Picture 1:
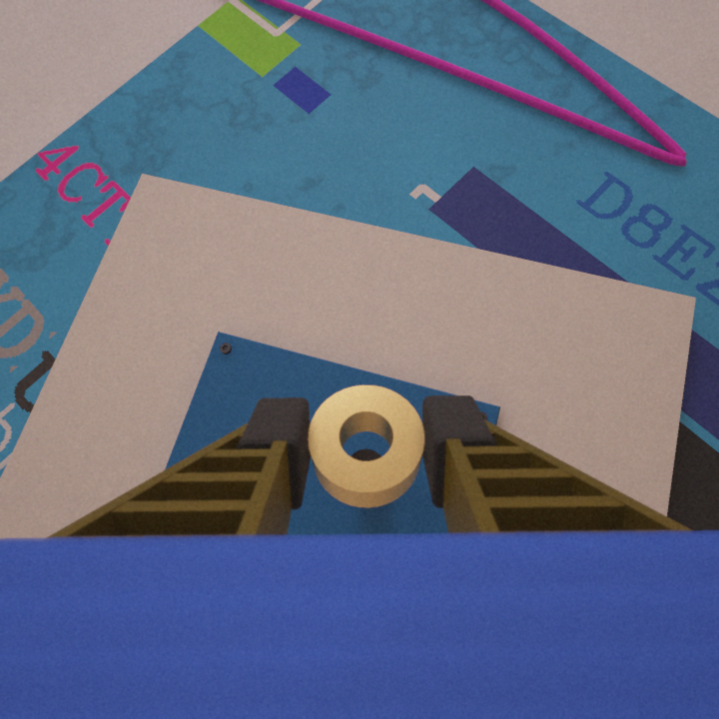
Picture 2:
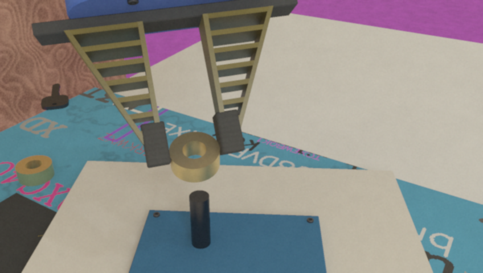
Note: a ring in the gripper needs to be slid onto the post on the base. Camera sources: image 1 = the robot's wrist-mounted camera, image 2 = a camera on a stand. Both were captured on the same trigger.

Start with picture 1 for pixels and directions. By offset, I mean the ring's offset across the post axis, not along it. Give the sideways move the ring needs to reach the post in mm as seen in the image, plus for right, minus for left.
-1.4 mm
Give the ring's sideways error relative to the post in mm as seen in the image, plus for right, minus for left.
+1.4 mm
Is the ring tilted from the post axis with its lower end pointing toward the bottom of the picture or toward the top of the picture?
Down
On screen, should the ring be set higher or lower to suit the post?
lower
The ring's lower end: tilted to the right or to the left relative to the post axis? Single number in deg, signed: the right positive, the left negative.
-3
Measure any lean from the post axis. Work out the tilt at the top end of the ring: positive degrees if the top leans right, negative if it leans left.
+3°
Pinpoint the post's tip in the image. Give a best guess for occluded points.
[365, 469]
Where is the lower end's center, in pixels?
[366, 454]
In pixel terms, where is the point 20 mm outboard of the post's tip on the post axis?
[360, 461]
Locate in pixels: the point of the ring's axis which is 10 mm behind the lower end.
[366, 436]
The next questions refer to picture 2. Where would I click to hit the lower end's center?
[195, 163]
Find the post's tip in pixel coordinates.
[199, 196]
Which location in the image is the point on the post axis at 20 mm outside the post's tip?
[197, 163]
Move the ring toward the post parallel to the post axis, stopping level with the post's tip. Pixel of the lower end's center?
[197, 198]
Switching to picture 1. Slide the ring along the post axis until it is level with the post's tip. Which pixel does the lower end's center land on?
[371, 463]
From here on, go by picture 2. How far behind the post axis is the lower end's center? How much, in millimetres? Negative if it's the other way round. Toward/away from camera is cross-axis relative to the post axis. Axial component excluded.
-1.6
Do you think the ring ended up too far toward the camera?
Yes
